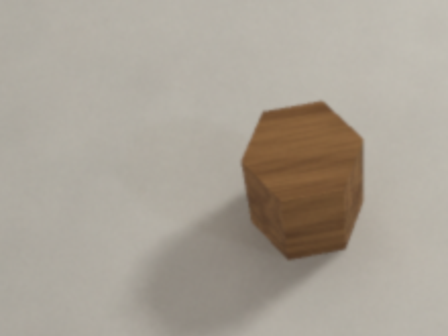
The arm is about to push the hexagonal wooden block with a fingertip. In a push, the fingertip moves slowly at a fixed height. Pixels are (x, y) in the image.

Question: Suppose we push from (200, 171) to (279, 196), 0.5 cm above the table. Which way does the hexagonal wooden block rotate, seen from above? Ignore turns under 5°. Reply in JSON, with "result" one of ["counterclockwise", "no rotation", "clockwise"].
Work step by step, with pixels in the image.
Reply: In the image, it goes mostly right.
The center of mass is at (305, 182). Projected to the push's height, it's at (307, 204).
The push's line passes through the center of mass.
Pushing right, through the center of mass, slides it with almost no turn.
Answer: {"result": "no rotation"}
